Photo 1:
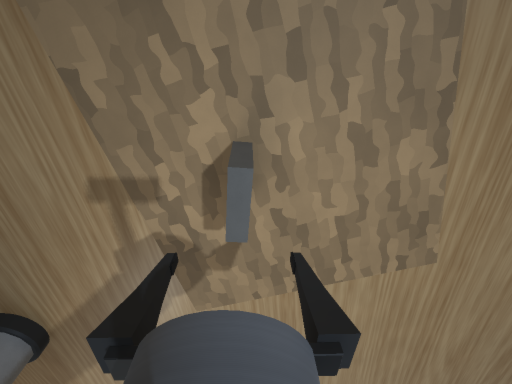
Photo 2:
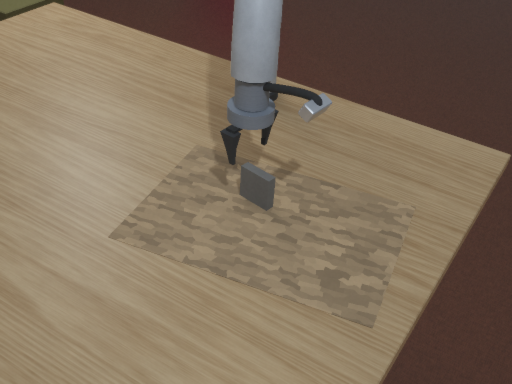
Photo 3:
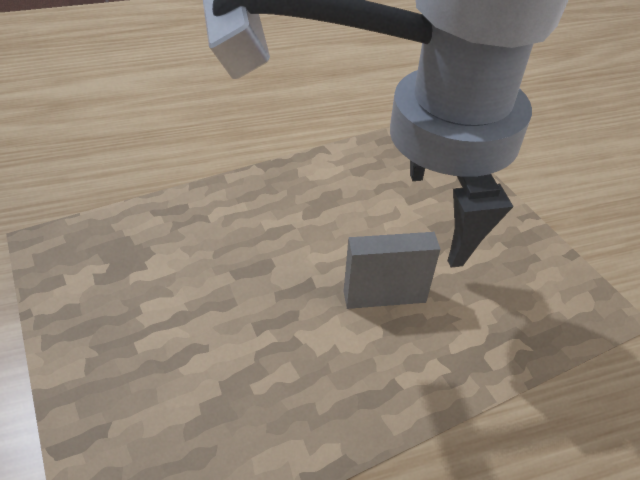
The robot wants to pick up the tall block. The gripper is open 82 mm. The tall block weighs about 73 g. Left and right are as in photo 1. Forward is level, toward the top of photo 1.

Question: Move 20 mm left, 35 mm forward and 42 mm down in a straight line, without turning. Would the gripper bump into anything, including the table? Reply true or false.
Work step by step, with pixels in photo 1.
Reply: Path of the gripper's tip: [234, 256] to [210, 188]
Height above the table: 91 mm to 49 mm
Nothing is in the way.
Answer: false
